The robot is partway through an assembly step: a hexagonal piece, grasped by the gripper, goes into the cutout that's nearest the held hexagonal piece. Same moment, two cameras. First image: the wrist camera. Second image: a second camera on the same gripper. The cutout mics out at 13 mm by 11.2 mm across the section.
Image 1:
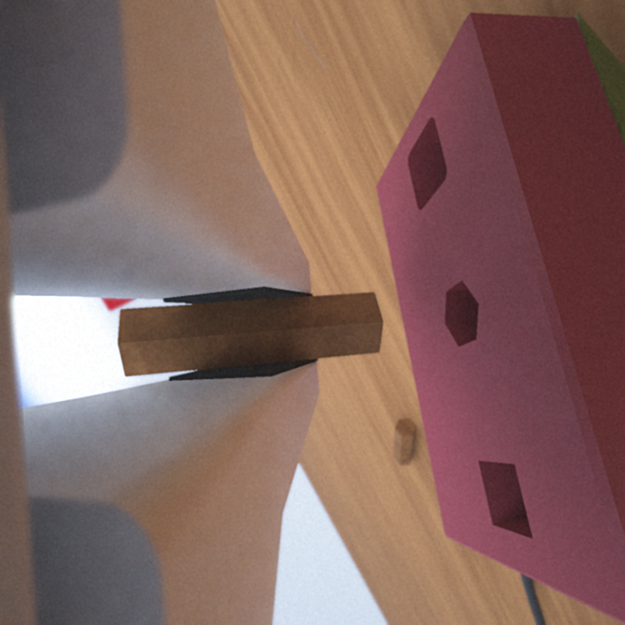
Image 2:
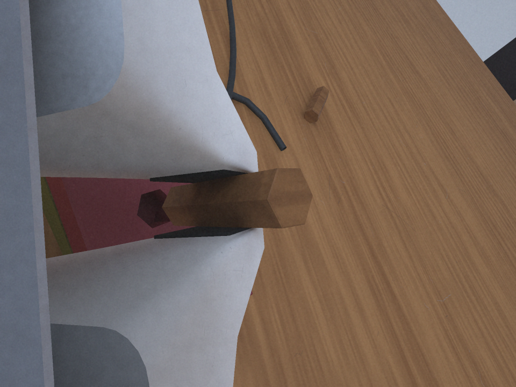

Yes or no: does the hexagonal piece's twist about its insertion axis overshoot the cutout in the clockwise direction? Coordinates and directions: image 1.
Yes

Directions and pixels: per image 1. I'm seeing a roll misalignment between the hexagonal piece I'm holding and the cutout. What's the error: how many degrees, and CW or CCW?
13.7° CW

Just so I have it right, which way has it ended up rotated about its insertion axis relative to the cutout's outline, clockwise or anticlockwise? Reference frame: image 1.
Clockwise
